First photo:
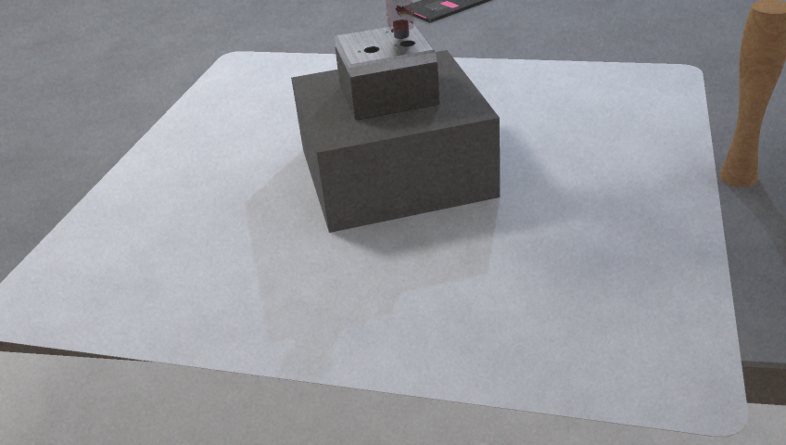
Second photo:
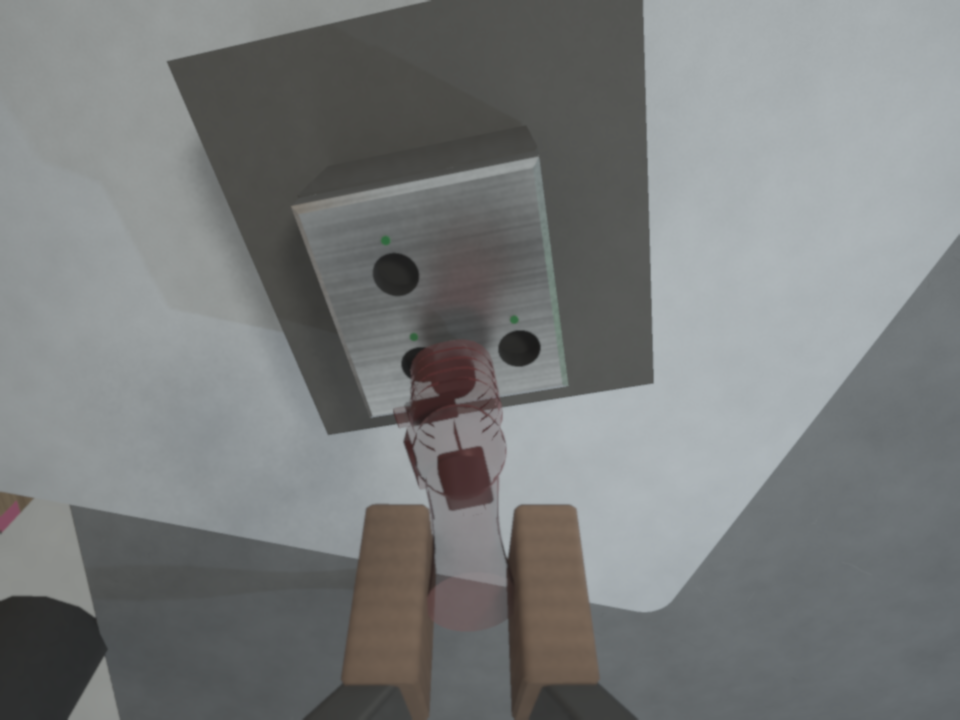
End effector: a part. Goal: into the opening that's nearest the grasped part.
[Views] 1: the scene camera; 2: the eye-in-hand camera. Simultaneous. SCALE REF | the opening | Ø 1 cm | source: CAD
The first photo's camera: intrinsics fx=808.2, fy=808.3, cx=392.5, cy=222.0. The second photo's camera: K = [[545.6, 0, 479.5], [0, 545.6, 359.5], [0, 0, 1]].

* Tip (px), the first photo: (401, 36)
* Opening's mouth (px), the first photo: (407, 43)
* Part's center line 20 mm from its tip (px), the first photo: (399, 5)
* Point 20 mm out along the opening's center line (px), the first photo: (405, 12)
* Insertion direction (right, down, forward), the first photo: [0.08, 0.81, 0.58]
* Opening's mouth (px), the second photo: (422, 365)
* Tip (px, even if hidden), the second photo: (451, 358)
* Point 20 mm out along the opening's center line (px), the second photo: (414, 417)
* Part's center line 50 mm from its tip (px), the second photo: (466, 530)
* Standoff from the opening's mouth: 2.0 mm
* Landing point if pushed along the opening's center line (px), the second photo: (452, 353)
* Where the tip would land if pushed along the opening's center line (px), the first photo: (401, 39)
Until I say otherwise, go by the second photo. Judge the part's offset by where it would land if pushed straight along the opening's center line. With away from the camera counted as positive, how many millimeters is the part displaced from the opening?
-4.0 mm
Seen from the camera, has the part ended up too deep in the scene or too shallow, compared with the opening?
Too shallow
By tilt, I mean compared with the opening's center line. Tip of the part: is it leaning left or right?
Left.
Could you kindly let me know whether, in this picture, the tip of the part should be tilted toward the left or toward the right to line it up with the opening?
The tip should be tilted toward the right.
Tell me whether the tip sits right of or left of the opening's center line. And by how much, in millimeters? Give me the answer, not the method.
Right, 6.6 mm
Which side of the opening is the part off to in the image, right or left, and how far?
Right, 6.6 mm
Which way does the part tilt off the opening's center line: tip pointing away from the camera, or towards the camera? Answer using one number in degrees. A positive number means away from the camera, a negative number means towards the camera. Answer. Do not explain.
1
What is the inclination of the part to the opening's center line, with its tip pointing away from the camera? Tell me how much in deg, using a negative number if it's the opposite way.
1
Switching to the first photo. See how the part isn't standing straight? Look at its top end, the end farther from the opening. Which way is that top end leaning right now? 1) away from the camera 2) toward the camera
1
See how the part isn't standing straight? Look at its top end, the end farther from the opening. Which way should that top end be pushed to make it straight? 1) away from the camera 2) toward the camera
2
